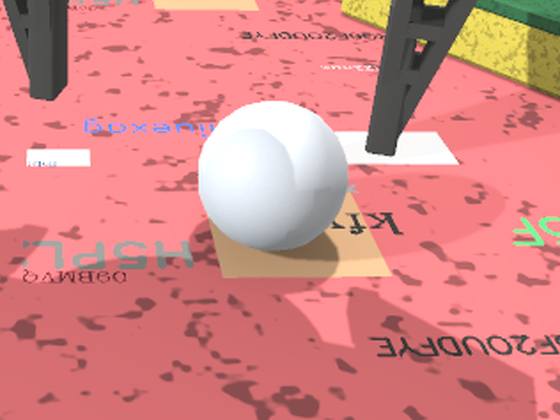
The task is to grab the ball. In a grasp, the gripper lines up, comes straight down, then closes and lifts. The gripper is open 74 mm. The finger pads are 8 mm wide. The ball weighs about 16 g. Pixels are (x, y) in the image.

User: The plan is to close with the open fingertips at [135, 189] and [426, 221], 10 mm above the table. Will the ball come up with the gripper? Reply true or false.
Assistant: true
